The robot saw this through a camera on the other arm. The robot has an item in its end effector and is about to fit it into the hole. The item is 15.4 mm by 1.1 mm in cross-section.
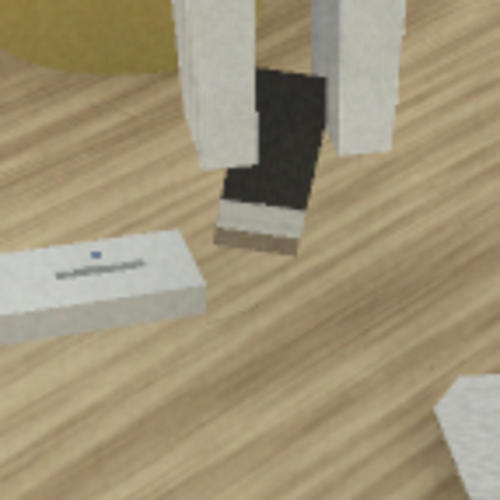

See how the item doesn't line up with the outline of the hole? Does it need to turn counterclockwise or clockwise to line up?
counterclockwise
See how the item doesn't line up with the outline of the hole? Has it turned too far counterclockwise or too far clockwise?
clockwise
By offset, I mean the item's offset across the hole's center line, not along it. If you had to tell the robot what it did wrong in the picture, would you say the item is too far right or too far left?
I'd say it's too far right.
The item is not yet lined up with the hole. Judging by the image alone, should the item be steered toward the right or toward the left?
Toward the left
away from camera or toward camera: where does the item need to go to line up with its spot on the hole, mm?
toward camera, 4 mm
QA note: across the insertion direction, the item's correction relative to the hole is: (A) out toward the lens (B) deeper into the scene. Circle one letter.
A
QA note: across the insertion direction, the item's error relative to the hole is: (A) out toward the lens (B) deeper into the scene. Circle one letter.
B
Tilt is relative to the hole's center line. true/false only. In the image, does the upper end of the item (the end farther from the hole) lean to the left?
false
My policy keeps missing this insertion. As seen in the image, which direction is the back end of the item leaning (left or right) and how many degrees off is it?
Right, 8.1 degrees
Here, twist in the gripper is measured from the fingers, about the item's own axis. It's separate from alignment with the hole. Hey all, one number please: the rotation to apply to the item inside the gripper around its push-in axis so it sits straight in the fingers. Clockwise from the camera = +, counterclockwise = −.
-10.4°
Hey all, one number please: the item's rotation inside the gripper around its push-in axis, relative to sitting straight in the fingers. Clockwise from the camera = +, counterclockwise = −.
10.4°
